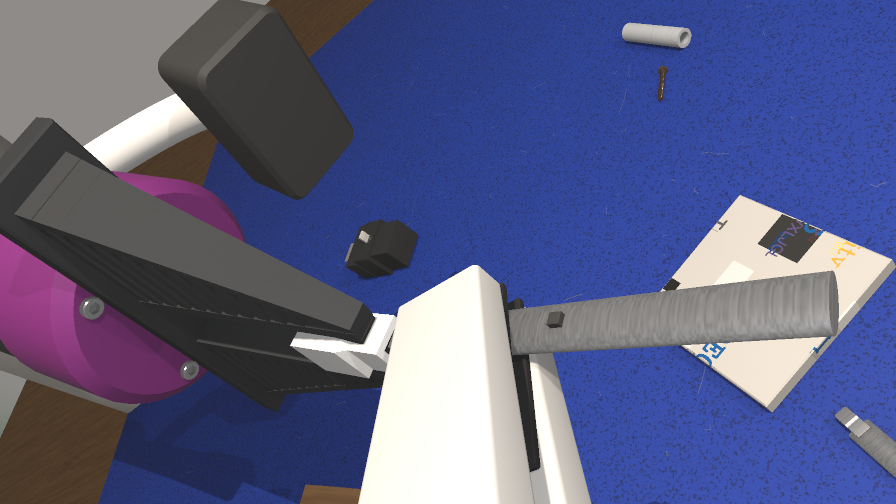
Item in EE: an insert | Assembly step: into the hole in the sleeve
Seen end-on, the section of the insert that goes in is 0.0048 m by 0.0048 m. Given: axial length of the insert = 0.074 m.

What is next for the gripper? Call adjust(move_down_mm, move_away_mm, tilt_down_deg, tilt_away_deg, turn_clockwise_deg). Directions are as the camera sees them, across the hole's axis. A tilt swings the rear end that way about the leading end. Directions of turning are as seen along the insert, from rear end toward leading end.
adjust(0.6, 3.4, 8, 7, 0)

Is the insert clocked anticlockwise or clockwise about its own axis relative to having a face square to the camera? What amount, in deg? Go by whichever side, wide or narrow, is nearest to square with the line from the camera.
32.2 deg clockwise
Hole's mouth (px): (397, 345)
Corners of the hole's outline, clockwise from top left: (395, 326), (410, 339), (400, 363), (384, 350)
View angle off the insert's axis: 40.6 deg
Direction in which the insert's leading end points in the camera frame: [-0.71, 0.16, 0.69]
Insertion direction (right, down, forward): [-0.78, 0.00, 0.63]
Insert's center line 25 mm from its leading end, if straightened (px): (508, 356)
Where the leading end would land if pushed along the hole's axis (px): (386, 340)
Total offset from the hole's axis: 0.0035 m
